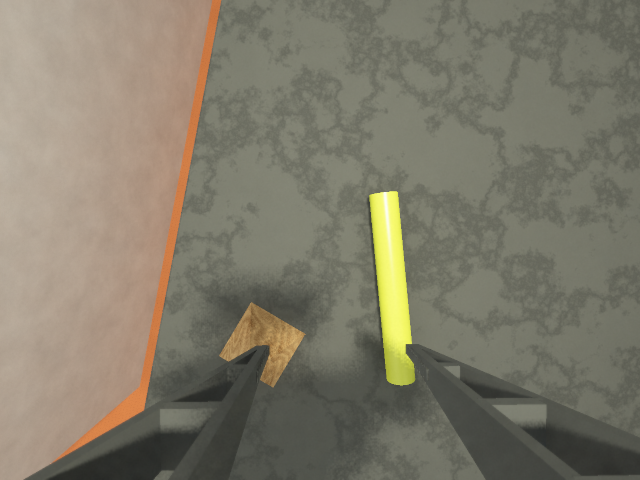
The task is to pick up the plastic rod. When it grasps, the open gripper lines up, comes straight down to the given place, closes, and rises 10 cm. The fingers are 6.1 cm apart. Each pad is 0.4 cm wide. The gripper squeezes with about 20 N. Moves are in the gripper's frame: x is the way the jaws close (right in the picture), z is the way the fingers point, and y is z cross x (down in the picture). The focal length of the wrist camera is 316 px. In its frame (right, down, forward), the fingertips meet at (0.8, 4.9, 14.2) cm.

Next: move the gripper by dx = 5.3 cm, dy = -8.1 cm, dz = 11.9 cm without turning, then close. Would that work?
Yes

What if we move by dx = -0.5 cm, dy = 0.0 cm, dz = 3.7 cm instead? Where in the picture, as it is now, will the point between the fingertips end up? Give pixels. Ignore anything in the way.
(323, 325)

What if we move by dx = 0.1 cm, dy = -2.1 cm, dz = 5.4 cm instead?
(332, 283)

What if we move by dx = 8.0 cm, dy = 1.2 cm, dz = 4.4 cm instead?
(467, 340)

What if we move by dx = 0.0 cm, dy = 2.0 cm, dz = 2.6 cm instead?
(334, 367)

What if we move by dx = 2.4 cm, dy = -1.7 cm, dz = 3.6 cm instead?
(375, 295)

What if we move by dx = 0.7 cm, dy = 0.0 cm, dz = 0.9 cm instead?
(350, 341)

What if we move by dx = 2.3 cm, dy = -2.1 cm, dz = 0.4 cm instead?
(387, 299)

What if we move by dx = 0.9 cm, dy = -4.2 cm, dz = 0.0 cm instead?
(356, 255)
